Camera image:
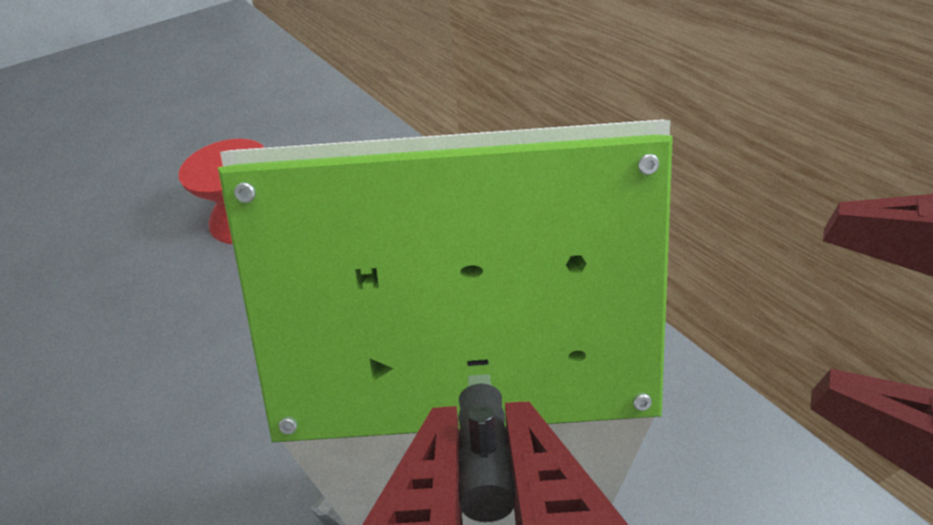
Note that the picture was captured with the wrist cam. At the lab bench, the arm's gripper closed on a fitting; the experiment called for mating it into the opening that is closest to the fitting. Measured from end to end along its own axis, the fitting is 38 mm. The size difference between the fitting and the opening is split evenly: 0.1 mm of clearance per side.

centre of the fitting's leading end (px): (478, 377)
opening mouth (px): (477, 362)
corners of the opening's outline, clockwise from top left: (466, 360), (488, 359), (488, 364), (467, 366)
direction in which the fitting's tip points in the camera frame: [-0.01, -0.27, 0.96]
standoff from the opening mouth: 9 mm
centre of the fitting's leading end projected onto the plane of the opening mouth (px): (477, 358)

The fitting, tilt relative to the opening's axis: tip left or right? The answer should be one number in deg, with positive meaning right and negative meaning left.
0

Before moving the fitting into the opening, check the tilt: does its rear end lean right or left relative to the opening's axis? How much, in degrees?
0°

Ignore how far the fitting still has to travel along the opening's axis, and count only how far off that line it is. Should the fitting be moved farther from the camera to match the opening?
Yes

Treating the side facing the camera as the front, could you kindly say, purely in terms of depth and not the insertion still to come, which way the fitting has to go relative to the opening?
Toward the back

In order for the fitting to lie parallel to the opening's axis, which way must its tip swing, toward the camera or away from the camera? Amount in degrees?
0°
